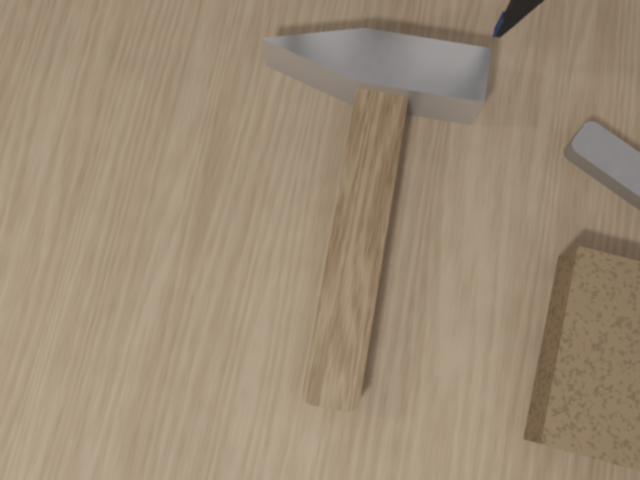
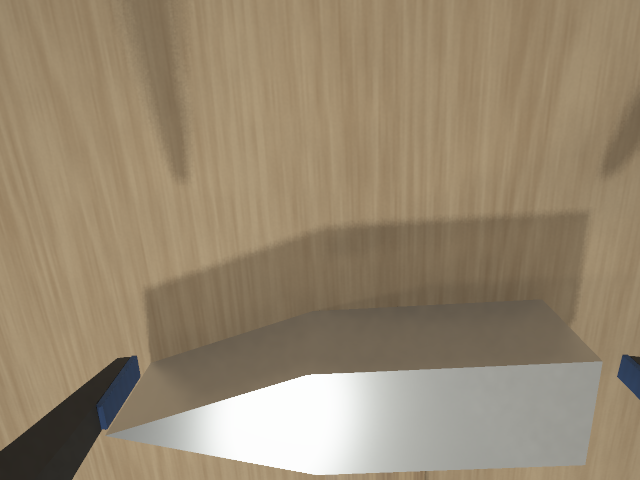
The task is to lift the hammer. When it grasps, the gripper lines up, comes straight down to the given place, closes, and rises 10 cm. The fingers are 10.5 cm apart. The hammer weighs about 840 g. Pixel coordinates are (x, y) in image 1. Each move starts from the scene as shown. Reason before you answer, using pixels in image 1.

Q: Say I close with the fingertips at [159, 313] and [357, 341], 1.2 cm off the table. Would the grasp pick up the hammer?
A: Way in: a finger hits the hammer at [360, 345].
Answer: No.

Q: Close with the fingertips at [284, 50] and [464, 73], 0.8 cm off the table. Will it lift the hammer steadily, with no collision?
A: Way in: a finger hits the hammer at [474, 49].
Answer: No
